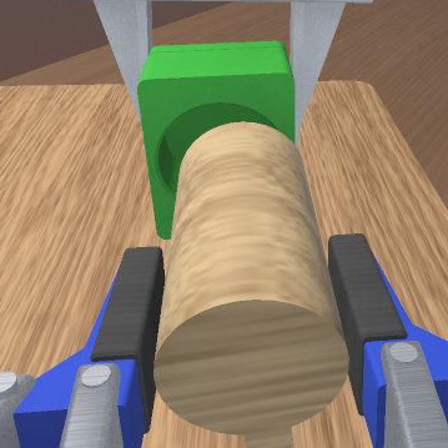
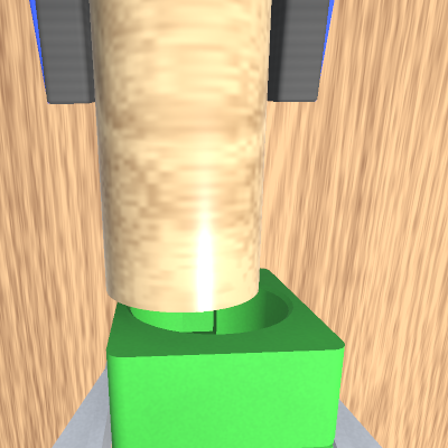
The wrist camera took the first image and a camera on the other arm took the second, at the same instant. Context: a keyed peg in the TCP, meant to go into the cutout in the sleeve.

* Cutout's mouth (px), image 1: (221, 162)
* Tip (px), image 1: (242, 177)
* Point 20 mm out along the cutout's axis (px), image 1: (221, 199)
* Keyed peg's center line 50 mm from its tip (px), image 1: (248, 296)
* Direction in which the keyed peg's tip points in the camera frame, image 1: [-0.07, -0.44, 0.89]
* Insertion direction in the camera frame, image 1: [-0.07, -0.44, 0.89]
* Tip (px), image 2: (182, 285)
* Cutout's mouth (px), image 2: (208, 300)
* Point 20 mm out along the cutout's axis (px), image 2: (209, 221)
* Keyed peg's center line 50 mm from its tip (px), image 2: (180, 76)
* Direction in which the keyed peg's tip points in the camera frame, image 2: [0.01, 0.96, 0.27]
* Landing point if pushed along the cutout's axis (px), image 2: (182, 295)
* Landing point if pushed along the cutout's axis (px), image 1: (242, 172)
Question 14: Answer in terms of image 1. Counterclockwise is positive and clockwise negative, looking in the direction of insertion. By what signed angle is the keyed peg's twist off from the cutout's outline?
+7°
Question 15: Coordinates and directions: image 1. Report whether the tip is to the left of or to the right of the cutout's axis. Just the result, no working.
Right
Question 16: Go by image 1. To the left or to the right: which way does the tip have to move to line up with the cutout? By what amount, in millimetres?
Left, 6 mm
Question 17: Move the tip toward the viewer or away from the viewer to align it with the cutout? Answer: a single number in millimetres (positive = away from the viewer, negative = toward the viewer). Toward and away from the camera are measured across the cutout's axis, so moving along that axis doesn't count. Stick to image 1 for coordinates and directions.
-4
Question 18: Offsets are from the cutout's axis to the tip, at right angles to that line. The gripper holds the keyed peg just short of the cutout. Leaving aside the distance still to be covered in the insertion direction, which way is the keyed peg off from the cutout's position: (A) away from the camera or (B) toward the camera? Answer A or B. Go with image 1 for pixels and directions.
A
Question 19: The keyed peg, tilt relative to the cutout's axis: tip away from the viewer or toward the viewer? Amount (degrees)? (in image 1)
0°
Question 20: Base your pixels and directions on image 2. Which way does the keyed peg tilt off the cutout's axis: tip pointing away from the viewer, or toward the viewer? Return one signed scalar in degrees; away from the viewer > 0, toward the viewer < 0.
0
